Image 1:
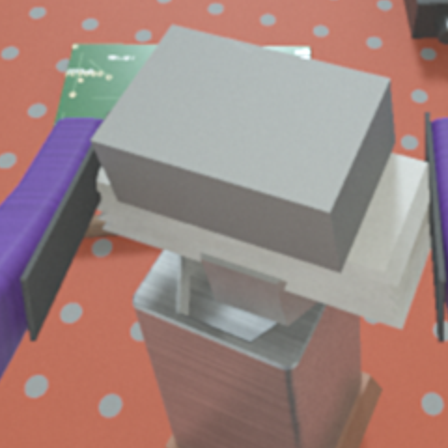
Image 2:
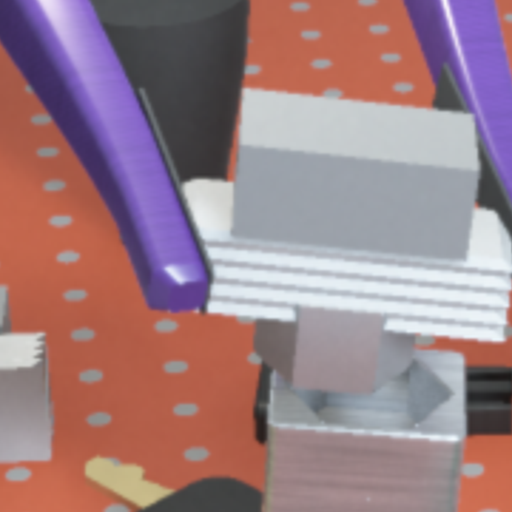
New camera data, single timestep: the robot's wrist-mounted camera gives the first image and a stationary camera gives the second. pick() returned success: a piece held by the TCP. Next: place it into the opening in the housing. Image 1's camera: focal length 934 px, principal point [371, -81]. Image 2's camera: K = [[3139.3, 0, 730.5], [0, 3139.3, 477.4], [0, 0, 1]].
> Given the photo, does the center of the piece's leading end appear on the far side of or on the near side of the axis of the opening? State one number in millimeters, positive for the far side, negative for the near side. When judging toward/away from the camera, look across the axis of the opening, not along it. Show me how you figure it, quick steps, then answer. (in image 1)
Image 1: tip at [281, 257], opening at [247, 266]
Image 2: tip at [331, 361], opening at [369, 386]
Let g be the gap along the axis, d the offset away from image 1's camera, and s the offset to the right in image 1
s ≈ 5.5 mm
In image 1 it looks 0.2 mm out along the axis: 0.54 g + 0.84 d - 0.03 s = 0.2
In image 2 it looks 3.4 mm out along the axis: 0.86 g - 0.42 d - 0.3 s = 3.4
Solving: g = 4.6 mm, d = -2.5 mm
Final answer: -2.5
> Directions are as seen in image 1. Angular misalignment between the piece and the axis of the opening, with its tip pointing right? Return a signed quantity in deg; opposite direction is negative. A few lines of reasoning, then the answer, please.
Tip at [281, 257]
30 mm back along its center line: [252, 146]
If it were straight, that would be at [266, 136]
The difference has a component of 15.6 px left
At about 7.19 px/mm, that's 15.6 / 7.19 = 2.2 mm
Its back end leans asin(2.2 / 30) = 4° that way, so its tip points right
Final answer: +4
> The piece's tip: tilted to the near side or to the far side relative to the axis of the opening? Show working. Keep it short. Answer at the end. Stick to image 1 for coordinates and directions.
Tip at [281, 257]
30 mm back along its center line: [252, 146]
If it were straight, that would be at [266, 136]
The difference has a component of 6.5 px to the near side
At about 5.61 px/mm, that's 6.5 / 5.61 = 1.2 mm
Its back end leans asin(1.2 / 30) = 2° that way, so its tip points to the far side
Final answer: Far side
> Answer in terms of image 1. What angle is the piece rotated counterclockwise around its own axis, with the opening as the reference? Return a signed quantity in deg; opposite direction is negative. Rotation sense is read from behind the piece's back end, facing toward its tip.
+2
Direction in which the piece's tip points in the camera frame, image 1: [0.07, 0.75, 0.65]
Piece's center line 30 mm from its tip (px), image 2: [353, 181]
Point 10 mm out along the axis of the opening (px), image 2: [374, 330]
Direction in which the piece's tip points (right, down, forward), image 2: [-0.17, 0.87, 0.46]
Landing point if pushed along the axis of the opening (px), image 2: [329, 387]
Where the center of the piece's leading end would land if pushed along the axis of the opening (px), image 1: [283, 273]
